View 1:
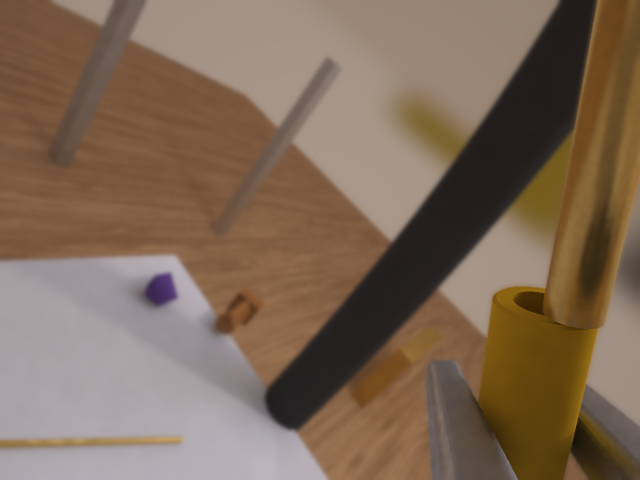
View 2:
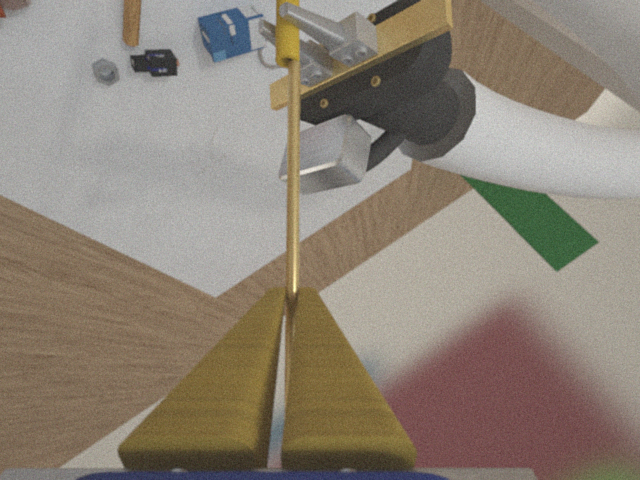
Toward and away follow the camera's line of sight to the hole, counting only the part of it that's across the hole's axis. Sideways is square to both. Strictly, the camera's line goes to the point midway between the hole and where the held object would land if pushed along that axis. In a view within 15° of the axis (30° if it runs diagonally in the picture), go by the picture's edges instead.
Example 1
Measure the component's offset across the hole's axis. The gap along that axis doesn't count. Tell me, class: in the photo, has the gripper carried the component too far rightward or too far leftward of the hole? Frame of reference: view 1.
It has carried it too far rightward.

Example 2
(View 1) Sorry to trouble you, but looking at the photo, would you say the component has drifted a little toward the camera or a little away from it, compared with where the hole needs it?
toward

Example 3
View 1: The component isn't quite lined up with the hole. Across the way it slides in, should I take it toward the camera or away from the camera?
away
